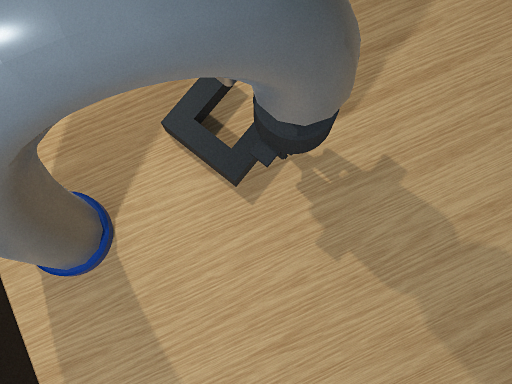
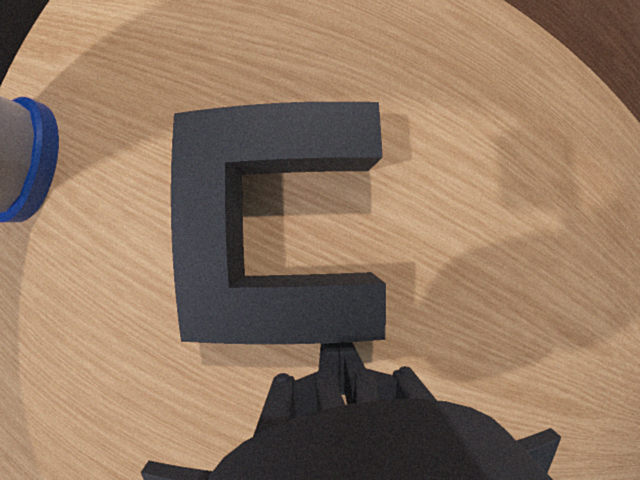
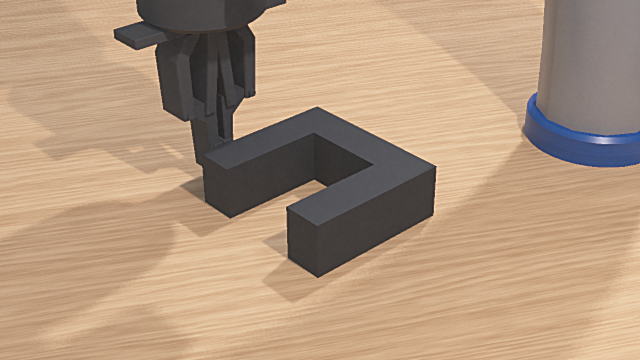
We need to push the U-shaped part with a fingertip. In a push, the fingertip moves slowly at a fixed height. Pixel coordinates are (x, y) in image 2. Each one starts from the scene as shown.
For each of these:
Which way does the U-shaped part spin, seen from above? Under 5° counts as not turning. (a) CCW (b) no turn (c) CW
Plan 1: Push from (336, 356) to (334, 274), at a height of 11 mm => a
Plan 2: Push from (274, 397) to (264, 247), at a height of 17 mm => b
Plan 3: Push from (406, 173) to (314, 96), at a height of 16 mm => a
